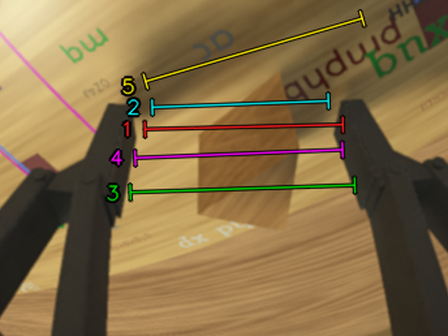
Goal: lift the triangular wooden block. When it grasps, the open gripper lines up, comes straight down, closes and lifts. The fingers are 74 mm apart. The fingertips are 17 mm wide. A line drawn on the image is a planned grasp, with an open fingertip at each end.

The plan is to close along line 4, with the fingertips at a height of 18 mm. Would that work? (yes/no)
yes
